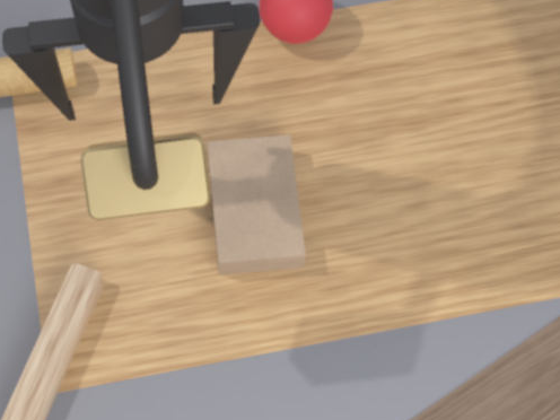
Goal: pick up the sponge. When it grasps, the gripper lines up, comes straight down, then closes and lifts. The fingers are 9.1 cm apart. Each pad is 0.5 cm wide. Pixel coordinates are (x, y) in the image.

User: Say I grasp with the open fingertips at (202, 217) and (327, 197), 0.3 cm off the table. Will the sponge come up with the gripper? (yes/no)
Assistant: yes
